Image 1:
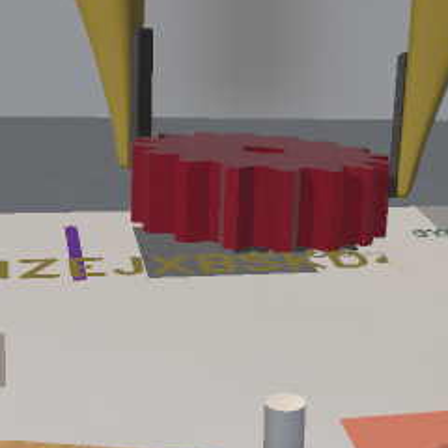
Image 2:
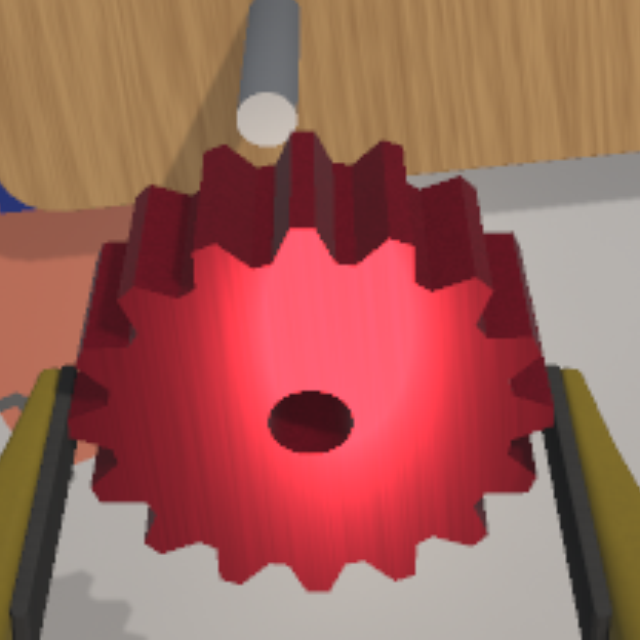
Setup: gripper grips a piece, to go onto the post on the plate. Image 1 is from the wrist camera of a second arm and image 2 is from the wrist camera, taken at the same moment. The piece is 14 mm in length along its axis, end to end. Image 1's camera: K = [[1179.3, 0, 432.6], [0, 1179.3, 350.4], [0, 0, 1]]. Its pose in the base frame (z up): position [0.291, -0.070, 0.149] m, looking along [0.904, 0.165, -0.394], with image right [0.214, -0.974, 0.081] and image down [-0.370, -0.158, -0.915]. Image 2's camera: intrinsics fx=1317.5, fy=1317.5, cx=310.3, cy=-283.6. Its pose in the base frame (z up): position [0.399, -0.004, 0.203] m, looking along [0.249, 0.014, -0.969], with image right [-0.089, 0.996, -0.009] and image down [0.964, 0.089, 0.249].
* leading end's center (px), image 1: (260, 224)
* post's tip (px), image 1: (285, 402)
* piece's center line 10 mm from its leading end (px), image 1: (263, 172)
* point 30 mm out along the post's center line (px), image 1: (290, 262)
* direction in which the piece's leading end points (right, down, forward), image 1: [-0.09, 0.95, 0.29]
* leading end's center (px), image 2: (310, 311)
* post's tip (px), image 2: (266, 119)
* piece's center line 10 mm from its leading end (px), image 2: (310, 387)
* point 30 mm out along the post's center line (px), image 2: (255, 262)
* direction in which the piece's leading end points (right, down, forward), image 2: [0.00, -0.35, 0.93]
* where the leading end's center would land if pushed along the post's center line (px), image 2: (313, 128)
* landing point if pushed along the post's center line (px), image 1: (256, 395)

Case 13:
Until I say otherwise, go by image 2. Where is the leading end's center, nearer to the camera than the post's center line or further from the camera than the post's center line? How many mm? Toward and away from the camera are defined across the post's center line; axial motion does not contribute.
1.0 mm further

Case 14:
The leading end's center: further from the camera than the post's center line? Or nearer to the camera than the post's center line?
further

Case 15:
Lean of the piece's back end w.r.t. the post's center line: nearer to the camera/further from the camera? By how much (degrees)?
6 degrees further

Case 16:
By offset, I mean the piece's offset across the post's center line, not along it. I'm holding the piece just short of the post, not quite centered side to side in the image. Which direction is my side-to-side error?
Rightward.

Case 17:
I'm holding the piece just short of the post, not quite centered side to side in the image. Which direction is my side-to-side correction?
Leftward.

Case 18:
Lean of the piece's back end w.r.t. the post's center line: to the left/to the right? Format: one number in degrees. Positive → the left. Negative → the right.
-1

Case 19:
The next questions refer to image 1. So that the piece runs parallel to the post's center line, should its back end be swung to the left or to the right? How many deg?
1 degree left

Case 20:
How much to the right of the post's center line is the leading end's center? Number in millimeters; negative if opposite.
-5.9

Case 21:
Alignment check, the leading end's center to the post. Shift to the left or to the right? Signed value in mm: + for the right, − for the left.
+5.9
